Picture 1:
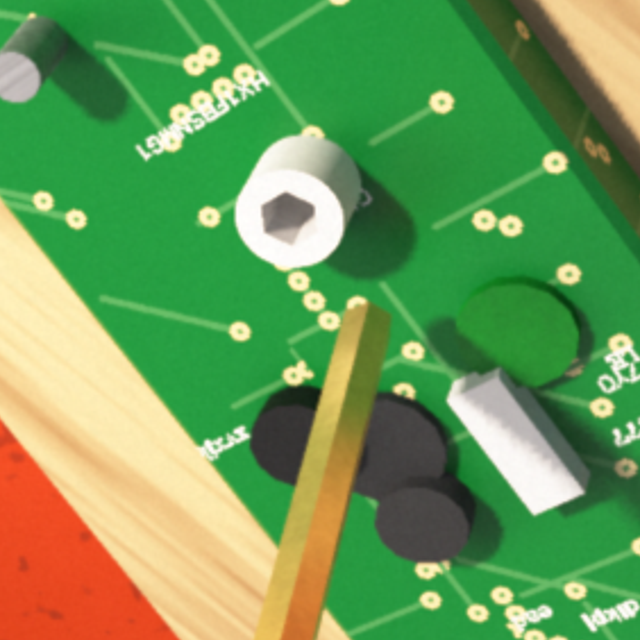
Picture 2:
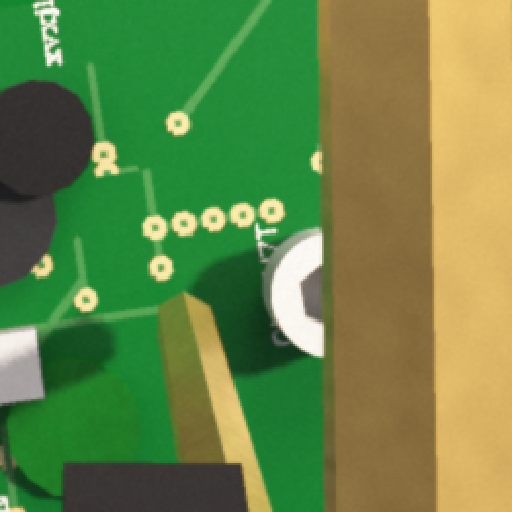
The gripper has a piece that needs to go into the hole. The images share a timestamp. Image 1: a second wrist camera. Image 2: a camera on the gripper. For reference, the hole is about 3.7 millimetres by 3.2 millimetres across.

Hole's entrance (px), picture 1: (288, 219)
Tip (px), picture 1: (367, 322)
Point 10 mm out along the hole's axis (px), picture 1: (244, 302)
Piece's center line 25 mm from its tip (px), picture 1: (306, 559)
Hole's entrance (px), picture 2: (332, 295)
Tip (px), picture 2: (183, 321)
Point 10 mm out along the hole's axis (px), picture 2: (361, 315)
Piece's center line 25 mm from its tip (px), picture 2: (212, 445)
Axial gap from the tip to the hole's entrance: 0.0003 m
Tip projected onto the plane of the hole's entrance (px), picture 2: (183, 320)
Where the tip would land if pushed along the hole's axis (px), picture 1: (368, 320)
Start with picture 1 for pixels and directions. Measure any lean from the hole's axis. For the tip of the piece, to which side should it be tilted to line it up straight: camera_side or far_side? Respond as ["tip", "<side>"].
["tip", "camera_side"]
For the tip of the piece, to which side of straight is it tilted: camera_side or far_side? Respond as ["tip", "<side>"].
["tip", "far_side"]
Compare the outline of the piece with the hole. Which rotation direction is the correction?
Counterclockwise
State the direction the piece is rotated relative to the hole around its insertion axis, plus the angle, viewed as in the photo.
clockwise, 8°
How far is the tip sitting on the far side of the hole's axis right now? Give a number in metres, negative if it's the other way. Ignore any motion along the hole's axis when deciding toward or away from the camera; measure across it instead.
0.0041
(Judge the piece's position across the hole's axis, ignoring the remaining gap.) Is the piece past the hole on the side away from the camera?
Yes
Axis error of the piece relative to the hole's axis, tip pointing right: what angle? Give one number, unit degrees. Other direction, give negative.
-4
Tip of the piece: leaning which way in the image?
Left
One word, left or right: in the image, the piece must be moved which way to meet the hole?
left
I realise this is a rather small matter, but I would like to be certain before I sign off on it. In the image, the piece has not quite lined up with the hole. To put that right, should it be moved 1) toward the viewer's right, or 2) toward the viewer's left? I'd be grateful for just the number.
2
